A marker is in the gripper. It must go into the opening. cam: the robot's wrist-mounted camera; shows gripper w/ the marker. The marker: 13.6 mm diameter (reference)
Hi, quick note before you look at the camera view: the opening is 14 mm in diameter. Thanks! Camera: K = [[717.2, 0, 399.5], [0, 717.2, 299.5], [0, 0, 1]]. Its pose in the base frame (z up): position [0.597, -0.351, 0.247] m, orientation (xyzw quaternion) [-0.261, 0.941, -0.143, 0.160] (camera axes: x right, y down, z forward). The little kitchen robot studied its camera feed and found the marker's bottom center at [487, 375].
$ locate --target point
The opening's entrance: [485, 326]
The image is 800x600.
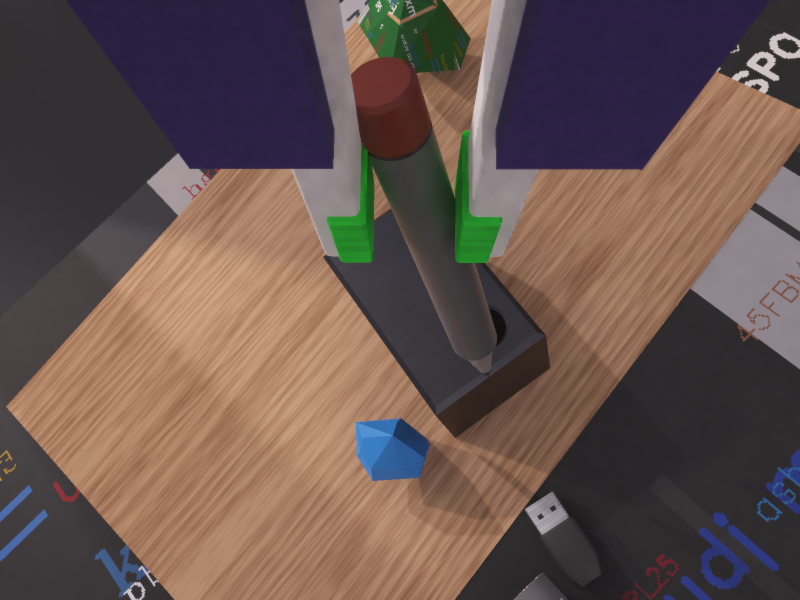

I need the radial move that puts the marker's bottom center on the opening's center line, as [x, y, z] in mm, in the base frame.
[10.4, -14.9, 0.0]
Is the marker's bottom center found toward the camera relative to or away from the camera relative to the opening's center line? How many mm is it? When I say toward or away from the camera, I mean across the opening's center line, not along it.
17.4 mm toward
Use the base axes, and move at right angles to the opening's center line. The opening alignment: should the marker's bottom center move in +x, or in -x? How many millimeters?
10.4 mm +x
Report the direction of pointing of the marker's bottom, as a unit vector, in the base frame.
[-0.09, 0.10, -0.99]
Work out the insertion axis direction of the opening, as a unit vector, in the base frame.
[0.00, 0.00, -1.00]
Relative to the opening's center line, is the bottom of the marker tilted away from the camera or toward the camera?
toward
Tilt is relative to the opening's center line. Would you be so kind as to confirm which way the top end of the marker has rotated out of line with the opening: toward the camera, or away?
Away
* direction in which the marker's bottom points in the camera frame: [0.25, 0.48, 0.84]
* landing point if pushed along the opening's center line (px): [488, 378]
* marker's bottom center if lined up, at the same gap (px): [483, 323]
